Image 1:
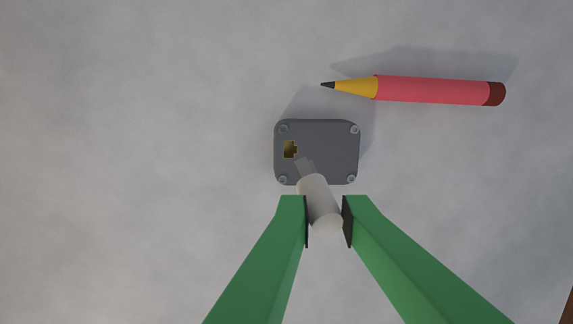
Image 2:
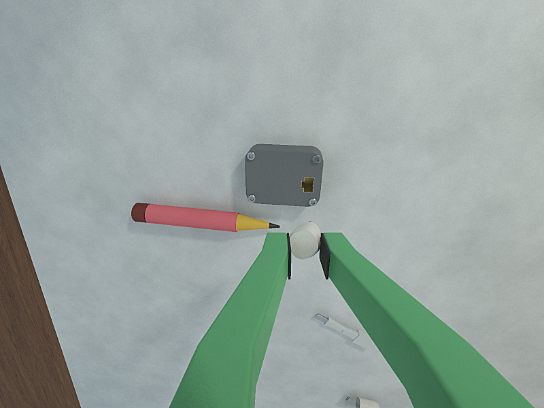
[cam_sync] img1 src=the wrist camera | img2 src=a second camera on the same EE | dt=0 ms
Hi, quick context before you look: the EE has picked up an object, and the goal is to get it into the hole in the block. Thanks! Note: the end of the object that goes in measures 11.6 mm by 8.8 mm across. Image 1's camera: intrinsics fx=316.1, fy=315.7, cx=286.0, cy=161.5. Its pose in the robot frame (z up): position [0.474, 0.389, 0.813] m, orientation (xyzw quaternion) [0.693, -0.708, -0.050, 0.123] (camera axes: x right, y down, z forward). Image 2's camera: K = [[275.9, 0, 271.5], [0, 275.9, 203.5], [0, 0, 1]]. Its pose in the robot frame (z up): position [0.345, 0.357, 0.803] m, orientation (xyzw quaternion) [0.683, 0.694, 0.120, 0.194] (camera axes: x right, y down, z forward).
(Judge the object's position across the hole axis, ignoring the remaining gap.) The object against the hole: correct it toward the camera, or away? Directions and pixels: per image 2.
toward the camera

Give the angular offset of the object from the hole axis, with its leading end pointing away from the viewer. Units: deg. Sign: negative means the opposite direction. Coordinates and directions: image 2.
22

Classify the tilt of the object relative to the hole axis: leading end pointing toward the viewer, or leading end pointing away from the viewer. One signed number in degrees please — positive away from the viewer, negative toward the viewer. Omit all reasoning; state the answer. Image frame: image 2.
22

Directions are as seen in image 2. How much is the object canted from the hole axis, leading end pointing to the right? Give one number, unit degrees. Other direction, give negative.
4

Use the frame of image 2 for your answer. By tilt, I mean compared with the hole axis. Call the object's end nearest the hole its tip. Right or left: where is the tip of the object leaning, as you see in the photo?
right

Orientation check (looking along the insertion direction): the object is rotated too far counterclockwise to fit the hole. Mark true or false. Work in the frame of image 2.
True
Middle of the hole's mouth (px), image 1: (289, 149)
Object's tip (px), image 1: (303, 166)
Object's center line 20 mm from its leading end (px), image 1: (314, 192)
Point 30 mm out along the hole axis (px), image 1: (294, 159)
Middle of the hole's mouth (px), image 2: (308, 184)
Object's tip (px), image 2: (309, 231)
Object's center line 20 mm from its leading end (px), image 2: (307, 237)
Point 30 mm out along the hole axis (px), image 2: (309, 200)
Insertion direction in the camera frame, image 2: [0.11, -0.43, 0.90]
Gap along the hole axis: 64.4 mm
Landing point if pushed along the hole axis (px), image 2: (308, 189)
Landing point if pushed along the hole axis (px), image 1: (289, 143)

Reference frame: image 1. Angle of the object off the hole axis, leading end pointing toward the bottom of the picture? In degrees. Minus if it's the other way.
-22
